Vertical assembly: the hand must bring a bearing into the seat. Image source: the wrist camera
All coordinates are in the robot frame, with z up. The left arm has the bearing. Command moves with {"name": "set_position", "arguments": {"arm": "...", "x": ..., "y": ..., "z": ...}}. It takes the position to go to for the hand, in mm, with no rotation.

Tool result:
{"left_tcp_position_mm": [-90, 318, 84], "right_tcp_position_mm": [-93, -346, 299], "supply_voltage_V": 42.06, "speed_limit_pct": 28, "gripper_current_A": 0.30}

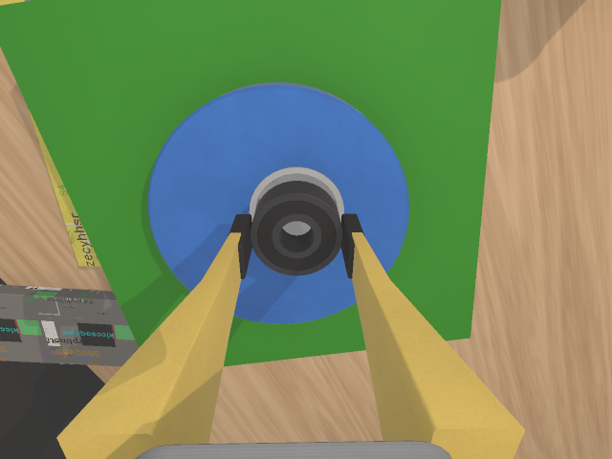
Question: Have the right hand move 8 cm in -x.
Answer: {"name": "set_position", "arguments": {"arm": "right", "x": -173, "y": -346, "z": 299}}
